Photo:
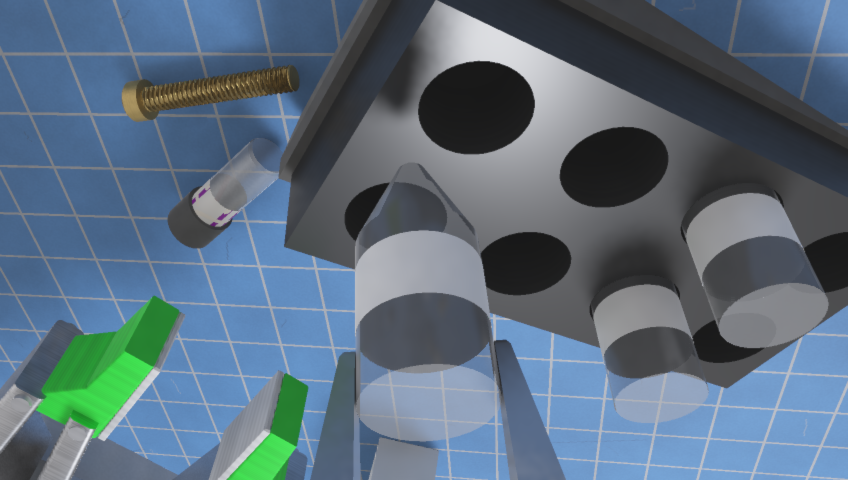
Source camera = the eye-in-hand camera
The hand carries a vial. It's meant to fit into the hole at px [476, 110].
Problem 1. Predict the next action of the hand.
Move the vial 15 mm right and 5 mm toward the camera. Then push it straight in.
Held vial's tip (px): (411, 172)
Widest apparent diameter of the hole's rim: 117 px
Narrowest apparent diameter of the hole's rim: 93 px
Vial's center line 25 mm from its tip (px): (418, 261)
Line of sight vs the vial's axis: 42.7°
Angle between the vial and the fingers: 0.0°
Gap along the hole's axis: 13 mm
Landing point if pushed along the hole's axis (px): (409, 134)
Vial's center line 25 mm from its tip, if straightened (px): (415, 260)
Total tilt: 1.4°
